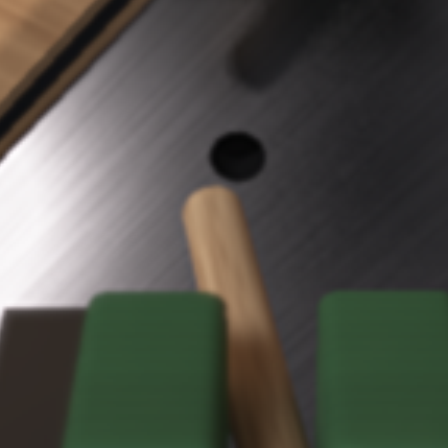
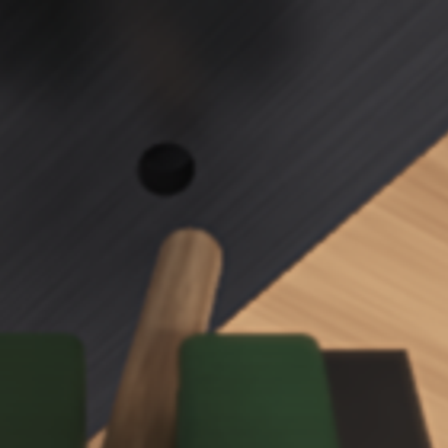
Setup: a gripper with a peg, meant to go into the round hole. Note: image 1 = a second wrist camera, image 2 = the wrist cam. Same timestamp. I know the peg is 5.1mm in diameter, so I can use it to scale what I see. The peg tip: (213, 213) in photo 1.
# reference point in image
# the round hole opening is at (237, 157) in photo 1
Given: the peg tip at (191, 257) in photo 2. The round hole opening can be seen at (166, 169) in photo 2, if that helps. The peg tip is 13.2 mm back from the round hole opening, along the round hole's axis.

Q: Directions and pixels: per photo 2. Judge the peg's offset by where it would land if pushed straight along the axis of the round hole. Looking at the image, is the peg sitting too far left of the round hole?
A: No

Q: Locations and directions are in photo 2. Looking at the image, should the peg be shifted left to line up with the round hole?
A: Yes

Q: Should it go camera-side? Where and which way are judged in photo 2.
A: Yes.

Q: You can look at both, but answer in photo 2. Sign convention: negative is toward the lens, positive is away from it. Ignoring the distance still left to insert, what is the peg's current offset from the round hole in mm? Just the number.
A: 2

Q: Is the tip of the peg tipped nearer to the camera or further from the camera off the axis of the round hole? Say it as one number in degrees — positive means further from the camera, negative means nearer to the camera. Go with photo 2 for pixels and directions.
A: 3

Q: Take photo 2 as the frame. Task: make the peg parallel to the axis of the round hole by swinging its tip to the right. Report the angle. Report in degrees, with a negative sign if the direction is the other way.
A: -9

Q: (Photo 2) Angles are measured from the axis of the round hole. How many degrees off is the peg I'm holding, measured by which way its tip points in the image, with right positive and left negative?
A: 9°
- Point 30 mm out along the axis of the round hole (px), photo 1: (231, 338)
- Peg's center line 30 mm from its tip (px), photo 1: (268, 434)
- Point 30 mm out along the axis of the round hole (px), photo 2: (174, 351)
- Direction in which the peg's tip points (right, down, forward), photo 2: [0.16, -0.57, 0.80]
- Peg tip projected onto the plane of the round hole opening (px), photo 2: (186, 184)
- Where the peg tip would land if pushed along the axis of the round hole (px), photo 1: (217, 142)
